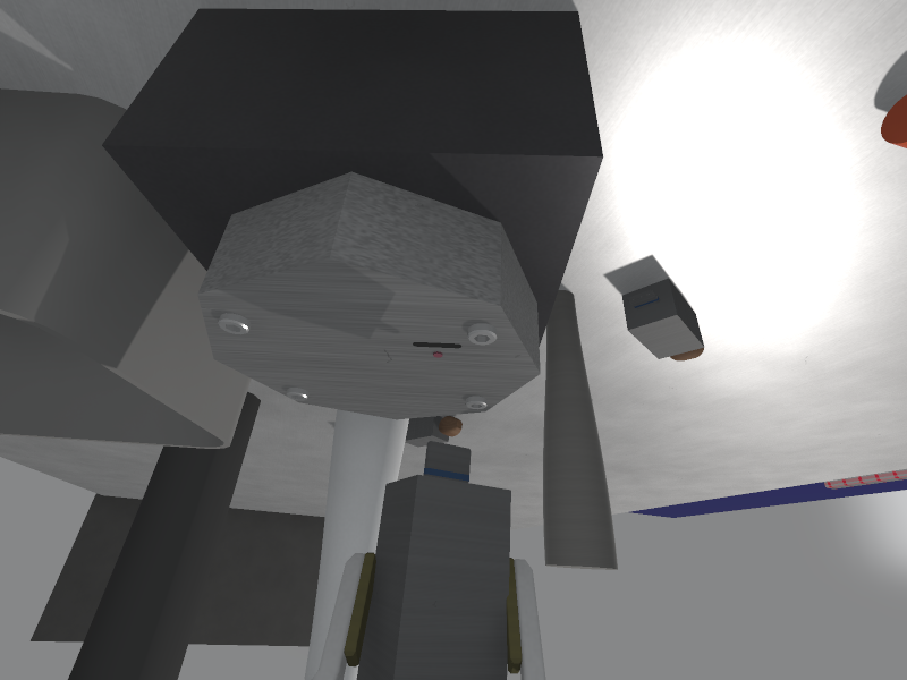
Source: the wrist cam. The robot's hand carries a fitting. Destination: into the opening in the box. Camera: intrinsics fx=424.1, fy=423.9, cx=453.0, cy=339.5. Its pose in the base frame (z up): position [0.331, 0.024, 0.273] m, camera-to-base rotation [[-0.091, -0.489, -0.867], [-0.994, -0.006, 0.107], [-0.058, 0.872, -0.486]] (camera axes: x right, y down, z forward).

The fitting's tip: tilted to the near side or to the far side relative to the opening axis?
near side

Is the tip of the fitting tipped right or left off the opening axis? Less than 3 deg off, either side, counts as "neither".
neither

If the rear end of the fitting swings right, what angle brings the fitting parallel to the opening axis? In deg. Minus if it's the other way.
1.5

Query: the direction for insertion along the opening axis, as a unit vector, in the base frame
[0.00, 0.00, -1.00]

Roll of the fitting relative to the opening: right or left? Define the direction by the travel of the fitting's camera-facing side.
right

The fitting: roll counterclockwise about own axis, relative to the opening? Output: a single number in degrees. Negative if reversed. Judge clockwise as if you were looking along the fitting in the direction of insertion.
-27.8

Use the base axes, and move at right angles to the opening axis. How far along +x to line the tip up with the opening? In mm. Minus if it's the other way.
10

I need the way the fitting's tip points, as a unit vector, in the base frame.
[0.04, -0.03, -1.00]

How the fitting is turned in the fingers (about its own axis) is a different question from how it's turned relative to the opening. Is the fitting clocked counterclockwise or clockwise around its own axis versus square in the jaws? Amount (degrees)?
clockwise, 27.7 deg

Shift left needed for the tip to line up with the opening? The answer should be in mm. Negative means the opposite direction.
4

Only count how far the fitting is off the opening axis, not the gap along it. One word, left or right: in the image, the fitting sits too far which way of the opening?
right

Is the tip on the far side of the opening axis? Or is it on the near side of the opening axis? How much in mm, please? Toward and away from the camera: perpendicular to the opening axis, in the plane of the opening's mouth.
far side, 9 mm

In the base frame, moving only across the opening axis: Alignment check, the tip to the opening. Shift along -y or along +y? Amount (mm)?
+y, 3 mm

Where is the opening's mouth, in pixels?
[437, 345]

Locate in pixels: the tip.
[449, 445]

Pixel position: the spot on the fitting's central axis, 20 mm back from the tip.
[439, 557]

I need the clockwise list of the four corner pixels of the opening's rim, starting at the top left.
[412, 341], [461, 343], [461, 348], [413, 346]

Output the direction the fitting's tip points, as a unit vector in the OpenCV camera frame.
[0.09, -0.89, 0.45]

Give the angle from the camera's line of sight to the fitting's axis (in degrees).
77.3 deg

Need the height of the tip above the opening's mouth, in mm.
18 mm

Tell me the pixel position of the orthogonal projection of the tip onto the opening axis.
[429, 430]

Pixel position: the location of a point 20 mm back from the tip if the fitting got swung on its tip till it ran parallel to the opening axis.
[442, 557]

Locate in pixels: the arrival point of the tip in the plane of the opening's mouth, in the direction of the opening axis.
[454, 366]
